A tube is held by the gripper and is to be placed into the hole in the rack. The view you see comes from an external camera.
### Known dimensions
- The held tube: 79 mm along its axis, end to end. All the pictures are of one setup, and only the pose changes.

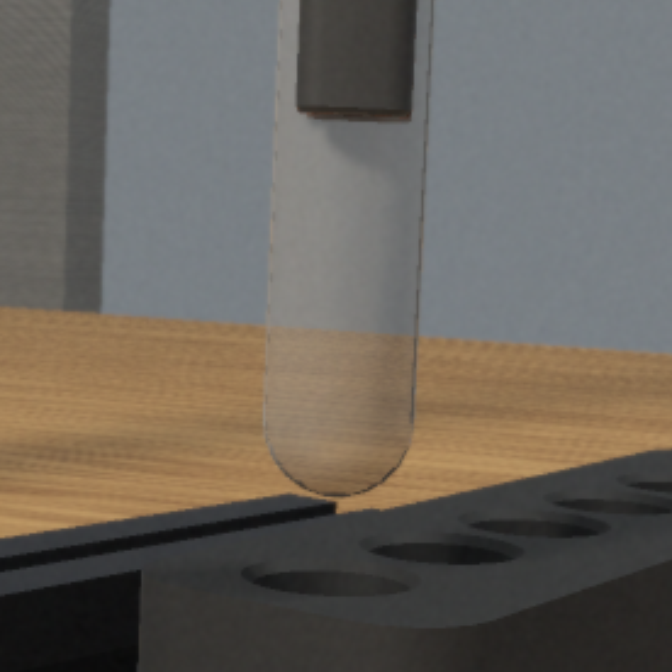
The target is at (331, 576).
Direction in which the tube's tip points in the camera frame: [-0.04, 0.99, 0.13]

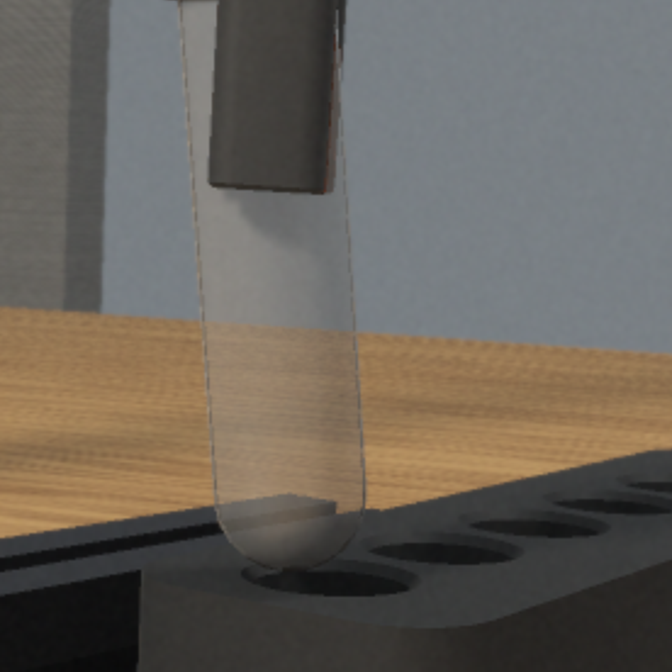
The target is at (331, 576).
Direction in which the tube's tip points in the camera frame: [0.06, 0.99, 0.13]

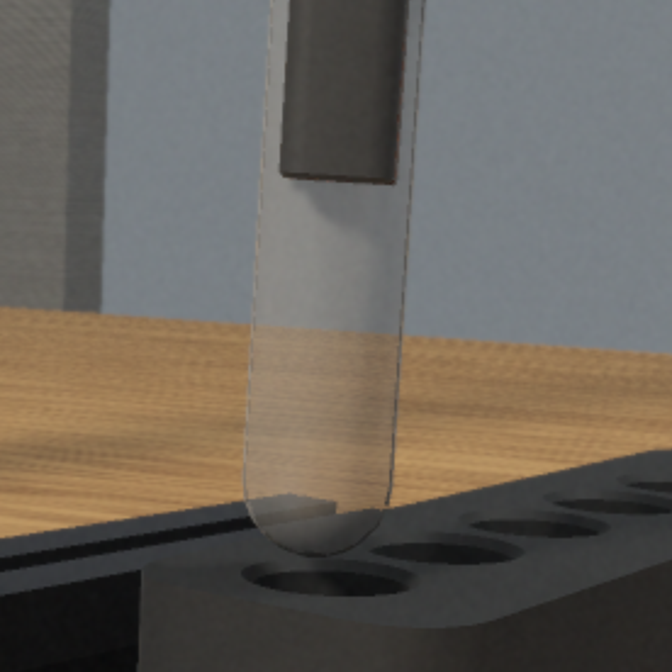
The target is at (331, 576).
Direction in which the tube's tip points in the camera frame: [-0.06, 0.99, 0.12]

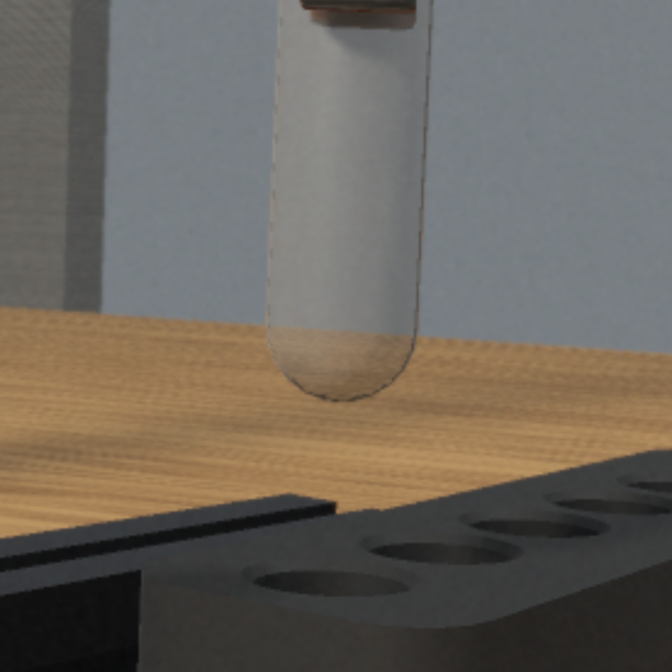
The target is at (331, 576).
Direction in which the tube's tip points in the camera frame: [-0.04, 1.00, 0.07]

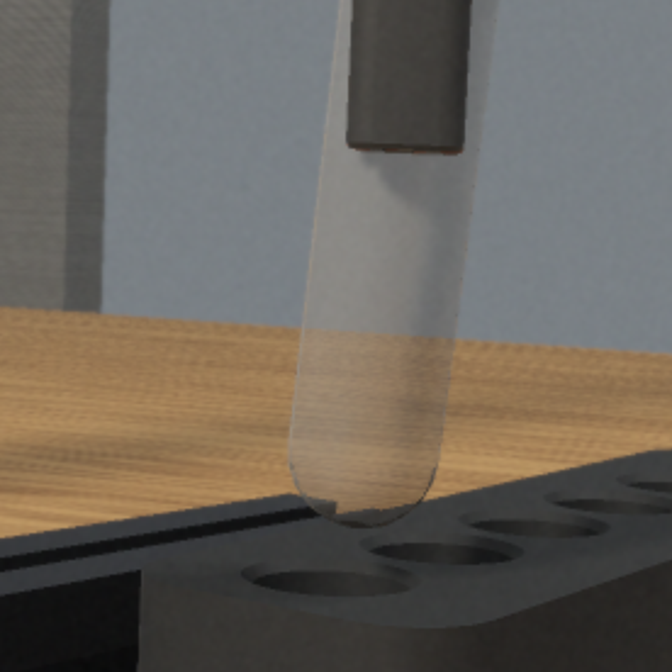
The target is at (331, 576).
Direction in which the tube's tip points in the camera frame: [-0.12, 0.97, 0.19]

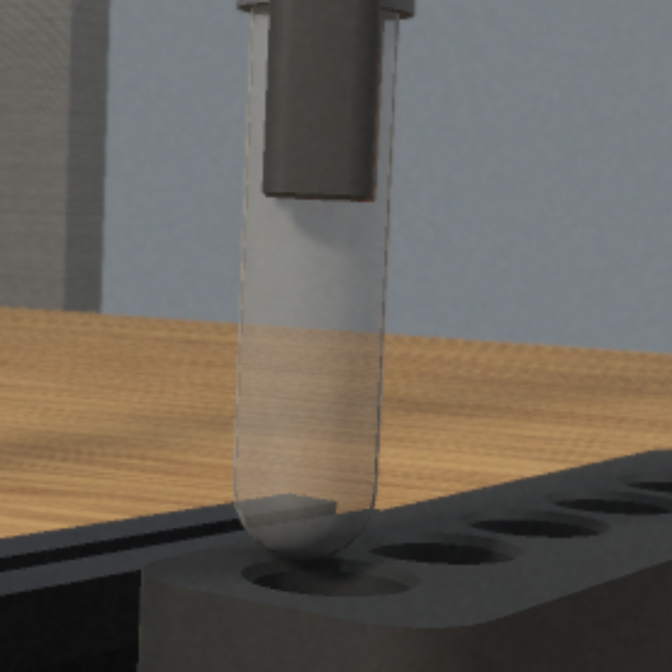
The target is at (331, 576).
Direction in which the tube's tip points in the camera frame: [-0.04, 0.99, 0.11]

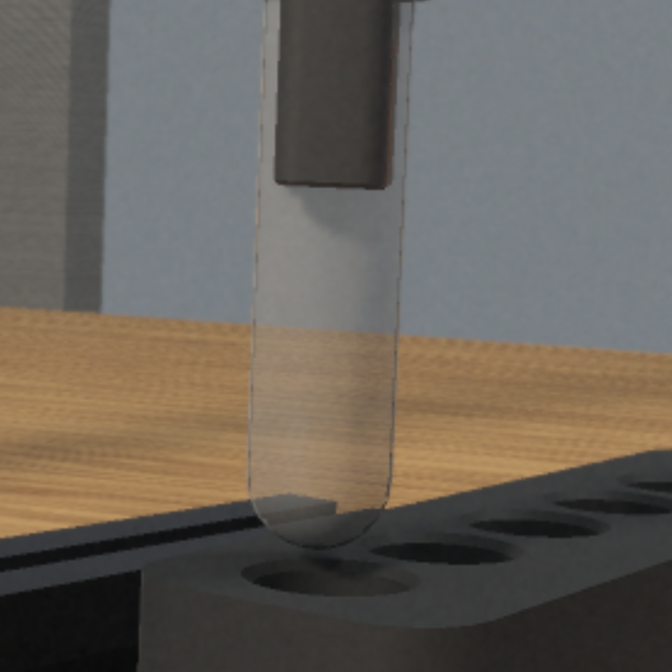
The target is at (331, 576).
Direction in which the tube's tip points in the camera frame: [-0.04, 0.99, 0.14]

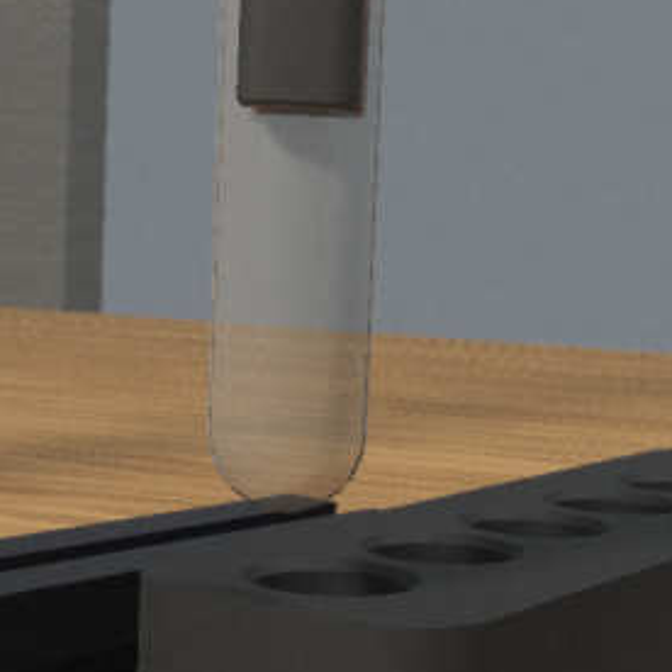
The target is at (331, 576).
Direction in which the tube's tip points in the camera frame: [-0.04, 0.99, 0.12]
